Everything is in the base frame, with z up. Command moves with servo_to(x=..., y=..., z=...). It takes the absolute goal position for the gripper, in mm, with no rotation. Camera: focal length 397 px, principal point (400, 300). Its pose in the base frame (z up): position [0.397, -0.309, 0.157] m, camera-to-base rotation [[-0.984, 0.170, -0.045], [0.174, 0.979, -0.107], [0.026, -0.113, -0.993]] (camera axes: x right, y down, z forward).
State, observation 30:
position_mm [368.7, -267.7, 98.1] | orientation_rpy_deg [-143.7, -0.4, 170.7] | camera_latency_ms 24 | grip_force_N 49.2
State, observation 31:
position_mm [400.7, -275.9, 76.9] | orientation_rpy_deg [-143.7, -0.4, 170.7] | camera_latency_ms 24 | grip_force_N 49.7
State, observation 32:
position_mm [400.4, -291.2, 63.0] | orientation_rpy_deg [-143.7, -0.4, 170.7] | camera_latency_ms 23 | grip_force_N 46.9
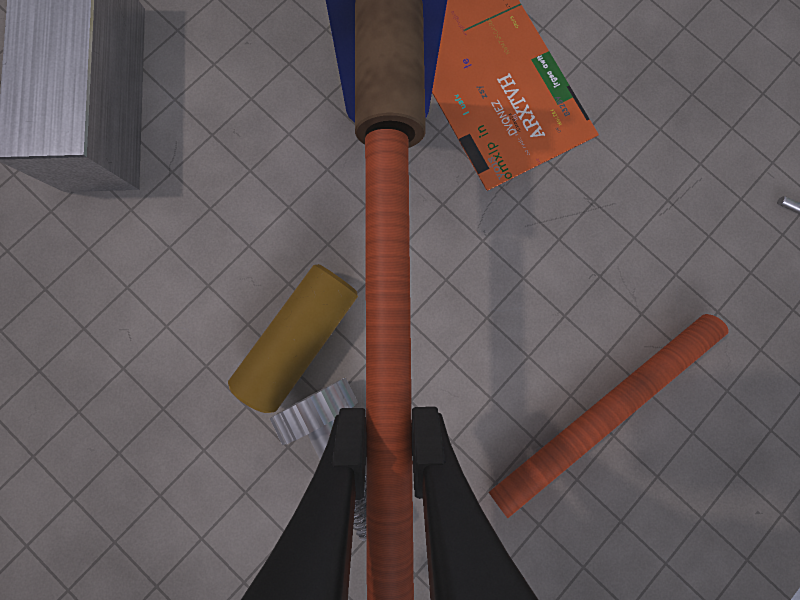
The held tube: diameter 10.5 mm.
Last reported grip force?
46.9 N
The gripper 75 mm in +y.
servo_to(x=400.4, y=-216.2, z=63.0)
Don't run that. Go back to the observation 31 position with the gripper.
servo_to(x=400.7, y=-275.9, z=76.9)
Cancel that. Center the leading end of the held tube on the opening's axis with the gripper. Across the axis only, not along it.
servo_to(x=399.5, y=-291.1, z=62.5)
